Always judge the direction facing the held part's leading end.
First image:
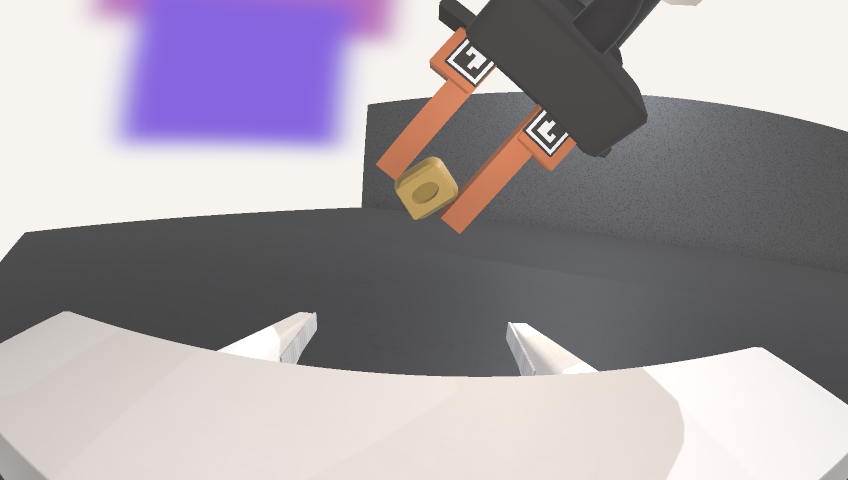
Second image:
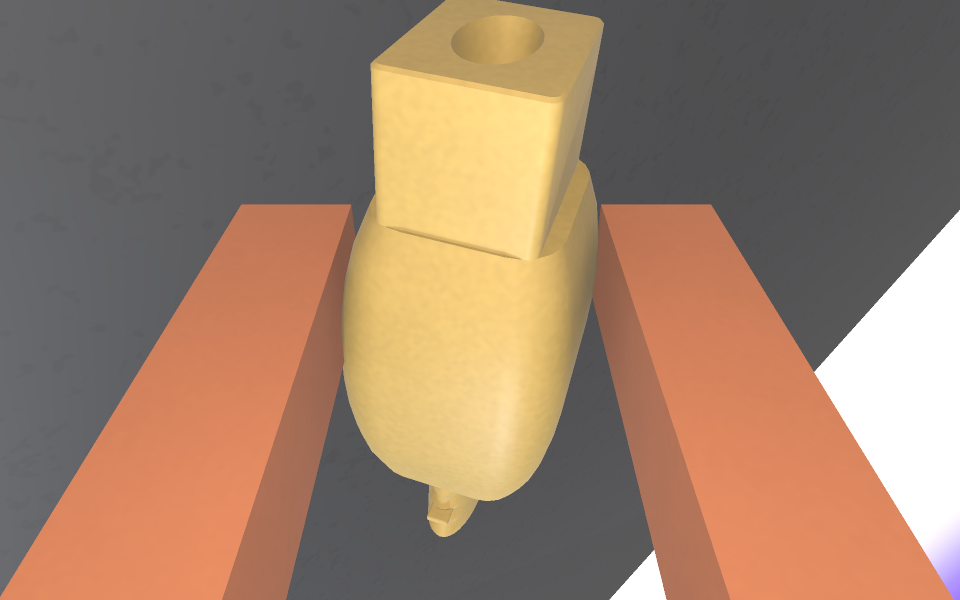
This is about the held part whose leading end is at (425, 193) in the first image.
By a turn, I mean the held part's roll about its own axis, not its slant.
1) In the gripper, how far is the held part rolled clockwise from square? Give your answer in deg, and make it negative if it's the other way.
17

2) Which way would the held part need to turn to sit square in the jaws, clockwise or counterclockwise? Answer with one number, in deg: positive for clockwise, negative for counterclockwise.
-17
